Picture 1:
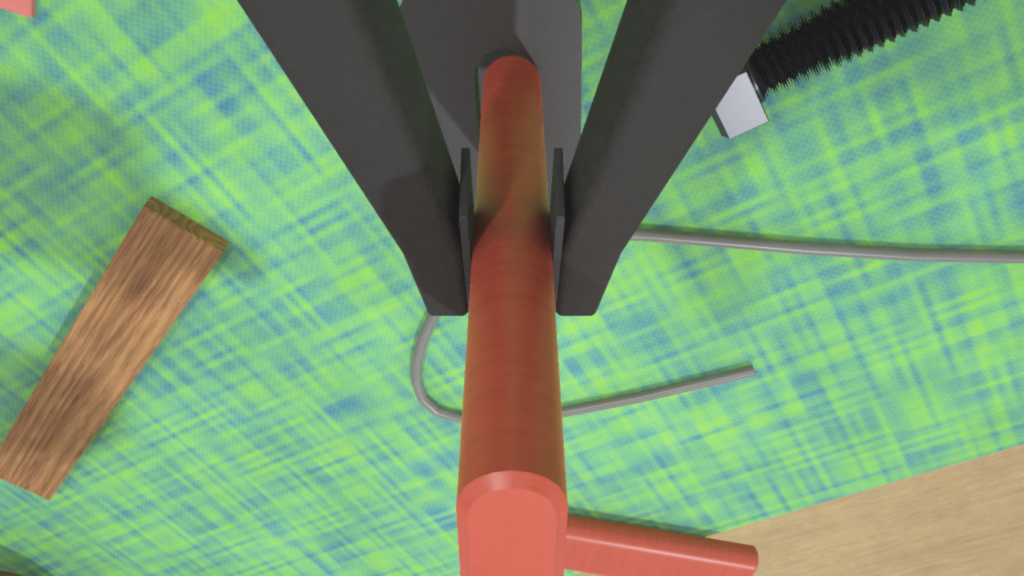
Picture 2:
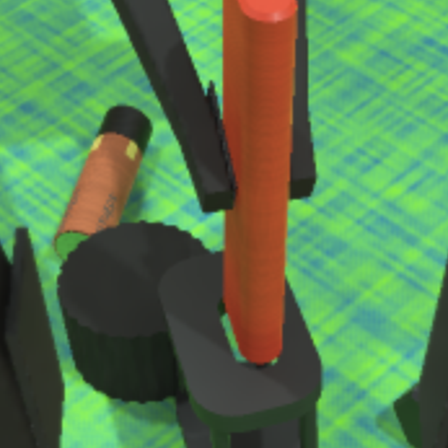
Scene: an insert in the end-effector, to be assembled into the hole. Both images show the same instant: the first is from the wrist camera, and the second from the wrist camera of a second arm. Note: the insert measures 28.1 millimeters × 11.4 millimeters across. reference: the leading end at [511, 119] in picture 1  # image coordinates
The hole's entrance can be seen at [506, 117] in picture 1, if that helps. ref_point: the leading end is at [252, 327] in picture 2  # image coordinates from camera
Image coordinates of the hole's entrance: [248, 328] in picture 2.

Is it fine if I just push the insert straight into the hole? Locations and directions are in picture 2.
No. Swing the insert's tail end 3° left, pivoting on its leading end. Turn it 2° counterclockwise, as seen from its tail end. Shift the insert 1 mm left. Then guide it straight in.
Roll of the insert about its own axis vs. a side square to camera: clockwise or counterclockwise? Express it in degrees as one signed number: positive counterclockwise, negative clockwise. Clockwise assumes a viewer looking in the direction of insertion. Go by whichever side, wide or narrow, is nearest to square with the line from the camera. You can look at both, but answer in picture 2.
+14
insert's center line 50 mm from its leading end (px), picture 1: [511, 262]
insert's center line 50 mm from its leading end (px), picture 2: [255, 184]
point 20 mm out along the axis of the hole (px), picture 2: [244, 276]
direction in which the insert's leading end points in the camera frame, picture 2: [-0.01, 0.61, 0.79]
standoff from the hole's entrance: 0 mm
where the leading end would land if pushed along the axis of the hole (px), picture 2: [252, 328]
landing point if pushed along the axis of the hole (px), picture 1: [512, 118]
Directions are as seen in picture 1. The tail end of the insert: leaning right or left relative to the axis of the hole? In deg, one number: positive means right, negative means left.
+3
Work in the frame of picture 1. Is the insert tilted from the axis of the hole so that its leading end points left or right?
left
